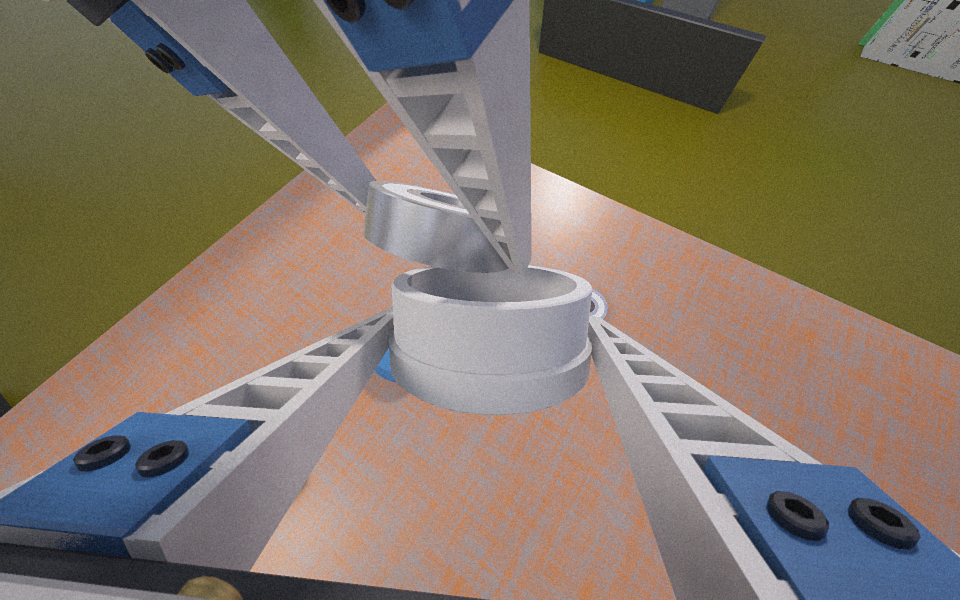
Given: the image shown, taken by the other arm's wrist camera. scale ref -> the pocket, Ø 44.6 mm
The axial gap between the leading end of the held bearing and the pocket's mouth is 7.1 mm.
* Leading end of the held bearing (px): (439, 245)
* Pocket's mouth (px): (491, 279)
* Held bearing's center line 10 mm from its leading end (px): (446, 212)
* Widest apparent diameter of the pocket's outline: 169 px
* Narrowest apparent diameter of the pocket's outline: 37 px
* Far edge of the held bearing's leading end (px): (445, 231)
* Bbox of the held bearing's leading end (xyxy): [363, 224, 510, 272]
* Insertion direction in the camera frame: [-0.02, 0.96, 0.27]
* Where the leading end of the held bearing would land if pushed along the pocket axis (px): (440, 269)
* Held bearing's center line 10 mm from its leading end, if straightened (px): (439, 211)

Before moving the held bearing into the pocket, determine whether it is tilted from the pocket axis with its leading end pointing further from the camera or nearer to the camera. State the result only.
Further

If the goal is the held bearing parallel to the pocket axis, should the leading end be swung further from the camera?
No

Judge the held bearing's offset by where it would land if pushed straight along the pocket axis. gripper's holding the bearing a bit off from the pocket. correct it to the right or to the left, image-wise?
to the right

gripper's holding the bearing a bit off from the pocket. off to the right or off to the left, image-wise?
to the left

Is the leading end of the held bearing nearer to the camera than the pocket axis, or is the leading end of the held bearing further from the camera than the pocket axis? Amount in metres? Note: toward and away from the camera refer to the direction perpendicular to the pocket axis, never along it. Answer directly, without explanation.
Further, 0.0136 m

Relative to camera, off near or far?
Far
